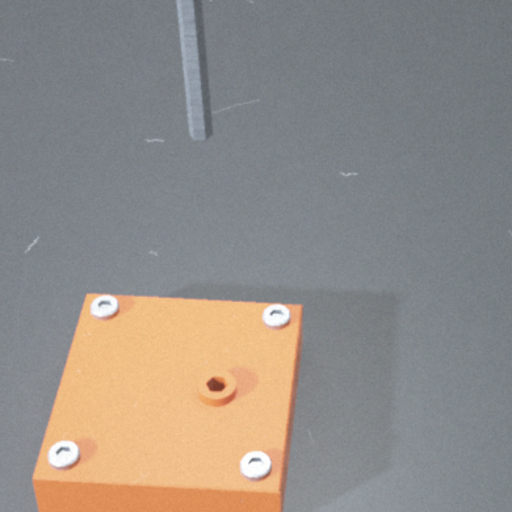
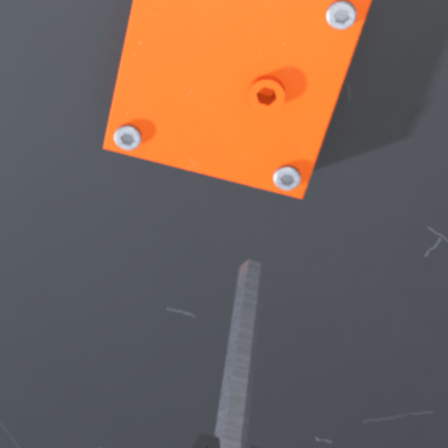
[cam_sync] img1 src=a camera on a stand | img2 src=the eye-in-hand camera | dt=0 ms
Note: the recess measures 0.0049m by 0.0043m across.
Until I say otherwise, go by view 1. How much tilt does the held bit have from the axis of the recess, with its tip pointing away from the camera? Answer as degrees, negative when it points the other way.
-2.0
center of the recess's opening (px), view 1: (216, 384)
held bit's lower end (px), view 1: (201, 135)
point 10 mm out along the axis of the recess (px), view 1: (214, 352)
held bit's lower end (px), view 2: (252, 269)
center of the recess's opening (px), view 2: (266, 96)
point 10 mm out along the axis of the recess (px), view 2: (264, 115)
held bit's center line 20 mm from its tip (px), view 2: (242, 340)
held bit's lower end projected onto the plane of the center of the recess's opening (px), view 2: (267, 96)
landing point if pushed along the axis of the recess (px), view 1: (217, 384)
